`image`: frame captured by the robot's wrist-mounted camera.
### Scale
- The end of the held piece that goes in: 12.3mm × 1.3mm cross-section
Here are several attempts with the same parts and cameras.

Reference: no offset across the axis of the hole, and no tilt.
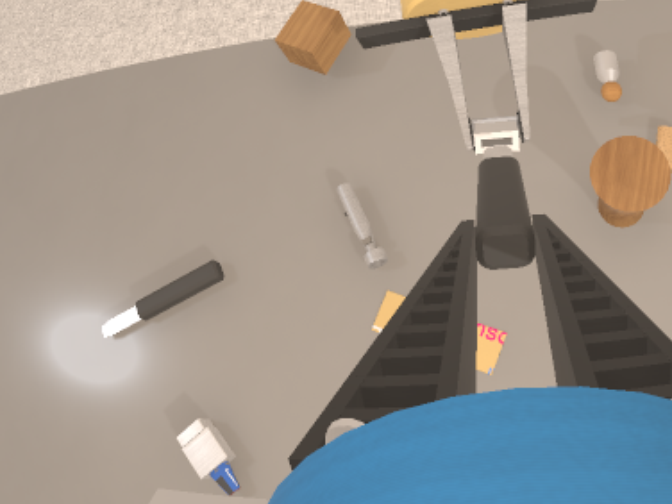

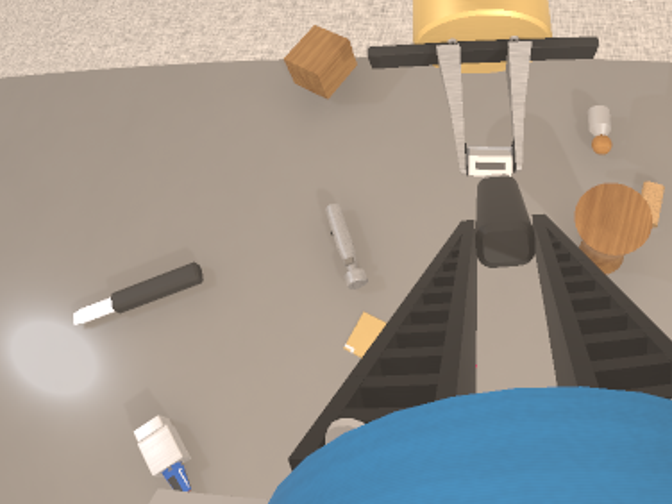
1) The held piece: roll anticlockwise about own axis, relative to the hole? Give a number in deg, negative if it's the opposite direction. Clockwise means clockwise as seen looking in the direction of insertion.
6.5
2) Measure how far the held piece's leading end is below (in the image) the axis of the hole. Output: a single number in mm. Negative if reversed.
1.2
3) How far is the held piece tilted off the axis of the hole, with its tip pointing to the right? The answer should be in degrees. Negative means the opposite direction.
0.0
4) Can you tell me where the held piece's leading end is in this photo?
[495, 175]
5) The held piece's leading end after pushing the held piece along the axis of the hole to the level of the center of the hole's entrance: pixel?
[494, 168]

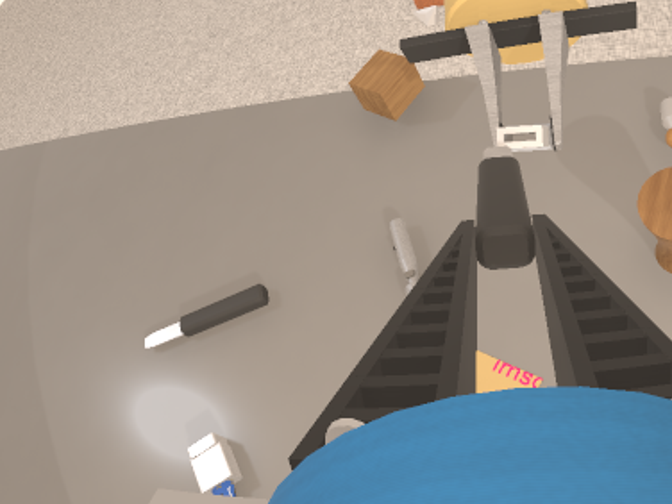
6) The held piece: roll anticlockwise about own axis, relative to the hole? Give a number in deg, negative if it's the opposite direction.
0.0
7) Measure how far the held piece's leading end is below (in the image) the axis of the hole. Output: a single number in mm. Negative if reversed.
4.6
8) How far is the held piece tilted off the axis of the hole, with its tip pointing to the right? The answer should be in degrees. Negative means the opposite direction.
-11.9
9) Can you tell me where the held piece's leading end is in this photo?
[497, 147]
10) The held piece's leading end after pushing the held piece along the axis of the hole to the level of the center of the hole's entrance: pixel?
[497, 147]

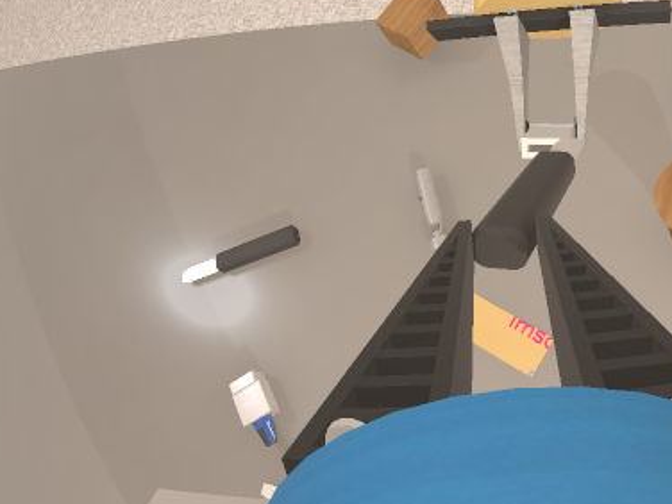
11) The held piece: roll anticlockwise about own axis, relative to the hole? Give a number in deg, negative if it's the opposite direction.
1.1
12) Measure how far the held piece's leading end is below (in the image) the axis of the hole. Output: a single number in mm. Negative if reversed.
-7.0
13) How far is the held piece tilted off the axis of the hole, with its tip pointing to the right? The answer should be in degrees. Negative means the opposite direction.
2.7
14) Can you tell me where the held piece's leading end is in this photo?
[573, 139]
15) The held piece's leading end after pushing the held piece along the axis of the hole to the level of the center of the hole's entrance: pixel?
[575, 135]
